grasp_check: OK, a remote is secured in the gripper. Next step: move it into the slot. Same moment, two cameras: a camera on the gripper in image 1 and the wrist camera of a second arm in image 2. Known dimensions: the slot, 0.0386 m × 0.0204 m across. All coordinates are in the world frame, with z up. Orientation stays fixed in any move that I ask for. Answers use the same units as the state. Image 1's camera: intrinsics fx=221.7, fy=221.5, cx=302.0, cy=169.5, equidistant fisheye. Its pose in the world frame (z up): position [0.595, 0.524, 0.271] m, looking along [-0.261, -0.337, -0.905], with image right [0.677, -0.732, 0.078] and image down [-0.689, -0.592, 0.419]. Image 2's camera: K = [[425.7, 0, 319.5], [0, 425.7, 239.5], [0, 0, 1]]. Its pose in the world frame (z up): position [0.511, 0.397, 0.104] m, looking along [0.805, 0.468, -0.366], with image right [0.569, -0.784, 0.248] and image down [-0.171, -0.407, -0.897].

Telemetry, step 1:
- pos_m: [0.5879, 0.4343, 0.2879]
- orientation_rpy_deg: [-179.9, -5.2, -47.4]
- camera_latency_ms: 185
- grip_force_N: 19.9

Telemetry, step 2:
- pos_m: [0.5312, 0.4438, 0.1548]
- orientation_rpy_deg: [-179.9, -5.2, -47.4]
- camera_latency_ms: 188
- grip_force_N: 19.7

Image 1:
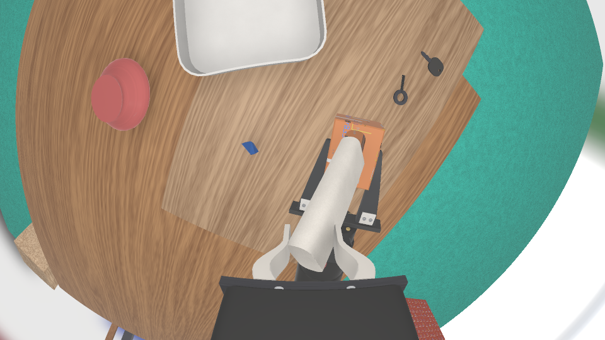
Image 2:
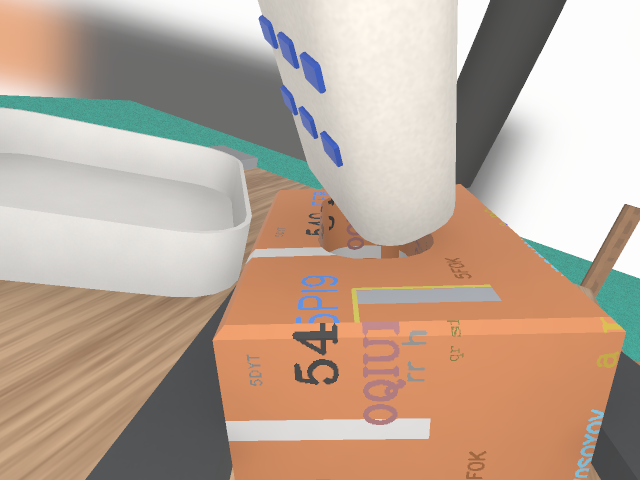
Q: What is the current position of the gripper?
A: [0.5312, 0.4438, 0.1548]
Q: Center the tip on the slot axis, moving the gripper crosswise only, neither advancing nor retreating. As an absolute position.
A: [0.5311, 0.4444, 0.1546]
